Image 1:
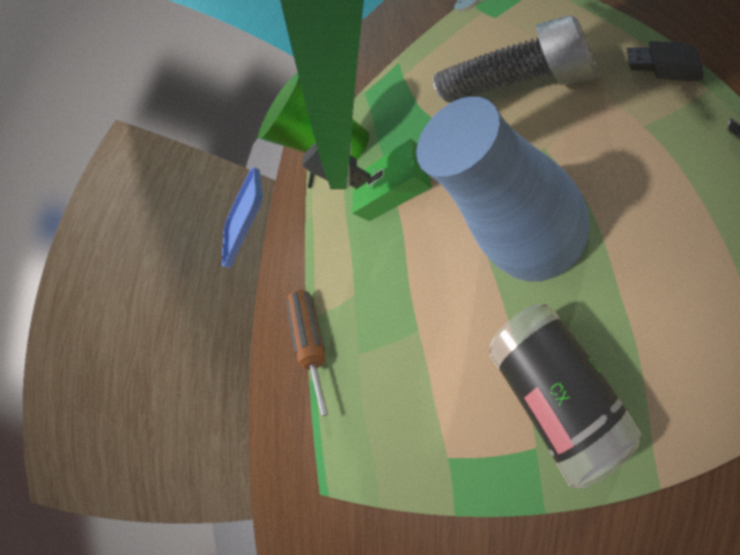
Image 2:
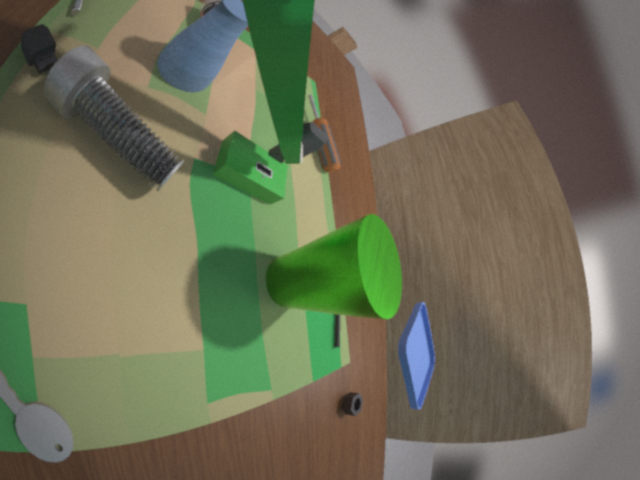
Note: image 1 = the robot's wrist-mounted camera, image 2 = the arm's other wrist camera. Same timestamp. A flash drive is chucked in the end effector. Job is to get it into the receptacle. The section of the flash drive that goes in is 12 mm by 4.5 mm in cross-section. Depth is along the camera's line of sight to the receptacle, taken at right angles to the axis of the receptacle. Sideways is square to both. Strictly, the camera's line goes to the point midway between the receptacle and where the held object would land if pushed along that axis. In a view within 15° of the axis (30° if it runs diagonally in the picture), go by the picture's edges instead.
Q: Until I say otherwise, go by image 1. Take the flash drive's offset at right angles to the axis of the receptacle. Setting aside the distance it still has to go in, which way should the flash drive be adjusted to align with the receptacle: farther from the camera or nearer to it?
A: Farther
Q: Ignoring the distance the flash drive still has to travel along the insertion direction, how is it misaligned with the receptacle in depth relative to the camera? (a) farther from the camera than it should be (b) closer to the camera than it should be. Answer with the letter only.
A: b
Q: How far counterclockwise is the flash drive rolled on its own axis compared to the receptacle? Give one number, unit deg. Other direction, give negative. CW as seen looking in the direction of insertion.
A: +1
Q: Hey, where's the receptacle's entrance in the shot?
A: [375, 177]
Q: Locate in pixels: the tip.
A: [364, 181]
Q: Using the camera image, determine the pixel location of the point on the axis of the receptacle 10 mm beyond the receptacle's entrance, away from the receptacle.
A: [362, 169]
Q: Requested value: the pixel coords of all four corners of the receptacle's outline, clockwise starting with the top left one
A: [368, 178], [382, 169], [382, 175], [367, 185]
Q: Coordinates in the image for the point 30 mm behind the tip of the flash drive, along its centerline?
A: [319, 157]
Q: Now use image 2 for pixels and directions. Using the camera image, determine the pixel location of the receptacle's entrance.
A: [264, 169]
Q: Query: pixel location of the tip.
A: [274, 157]
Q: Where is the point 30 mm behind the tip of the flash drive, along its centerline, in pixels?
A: [310, 136]
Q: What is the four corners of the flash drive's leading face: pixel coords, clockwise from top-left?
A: [268, 149], [281, 158], [280, 163], [267, 155]
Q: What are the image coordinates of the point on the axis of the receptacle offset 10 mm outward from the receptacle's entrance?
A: [274, 163]
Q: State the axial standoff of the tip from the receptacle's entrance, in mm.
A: 8 mm
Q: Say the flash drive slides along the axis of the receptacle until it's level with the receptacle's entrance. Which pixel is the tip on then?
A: [266, 161]
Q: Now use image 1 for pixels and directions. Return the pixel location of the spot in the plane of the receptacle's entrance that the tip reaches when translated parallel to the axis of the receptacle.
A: [374, 187]
